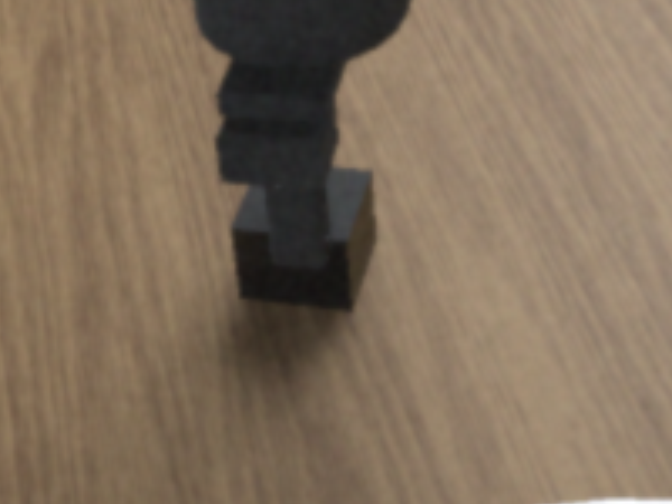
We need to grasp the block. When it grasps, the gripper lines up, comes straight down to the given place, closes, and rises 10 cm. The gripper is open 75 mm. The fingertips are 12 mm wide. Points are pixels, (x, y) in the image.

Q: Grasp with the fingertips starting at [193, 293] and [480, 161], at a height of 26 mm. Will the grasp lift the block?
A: No
